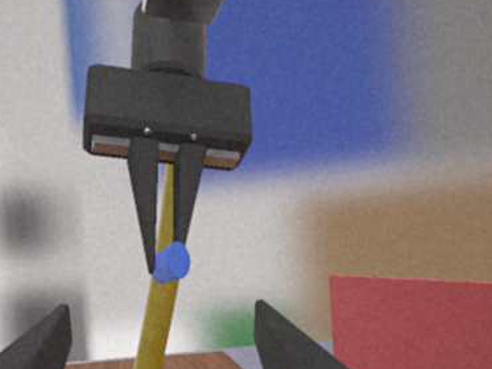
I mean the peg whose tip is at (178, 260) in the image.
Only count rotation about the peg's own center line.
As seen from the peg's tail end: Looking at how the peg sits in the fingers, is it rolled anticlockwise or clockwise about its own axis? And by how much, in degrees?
9 degrees clockwise
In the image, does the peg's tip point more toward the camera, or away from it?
Toward
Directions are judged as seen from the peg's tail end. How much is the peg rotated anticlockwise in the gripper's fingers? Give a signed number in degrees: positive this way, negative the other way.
-9
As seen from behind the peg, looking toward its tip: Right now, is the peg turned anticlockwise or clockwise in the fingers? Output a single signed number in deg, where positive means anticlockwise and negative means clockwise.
-9
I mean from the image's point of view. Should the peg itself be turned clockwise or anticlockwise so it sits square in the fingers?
Clockwise
